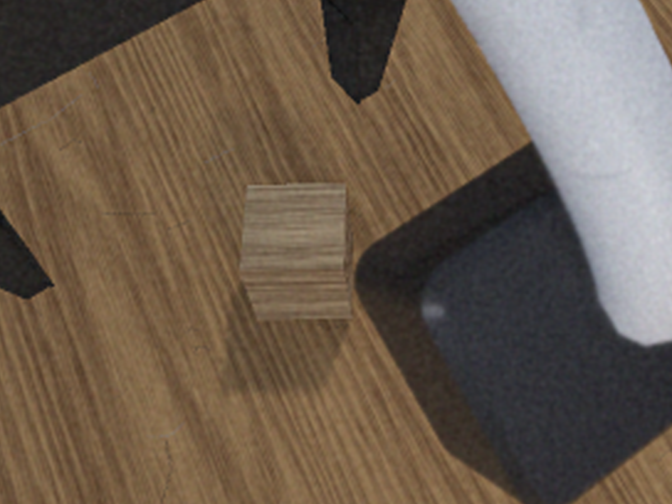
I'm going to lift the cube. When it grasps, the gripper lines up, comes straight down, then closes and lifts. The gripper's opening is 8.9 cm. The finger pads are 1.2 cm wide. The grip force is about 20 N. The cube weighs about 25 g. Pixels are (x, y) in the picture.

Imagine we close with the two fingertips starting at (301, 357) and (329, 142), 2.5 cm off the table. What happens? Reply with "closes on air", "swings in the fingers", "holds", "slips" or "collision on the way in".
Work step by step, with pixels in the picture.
Way in: clear.
The fingers overlap it by 1.0 cm from their tips.
Width at the pads: 3.4 cm
Once gripped, the pads press on it head-on.
Weight: about 25 g
Center of mass: (300, 253), 0.6 cm horizontally from the middle of where it's gripped
The pads can hold that.
Answer: holds
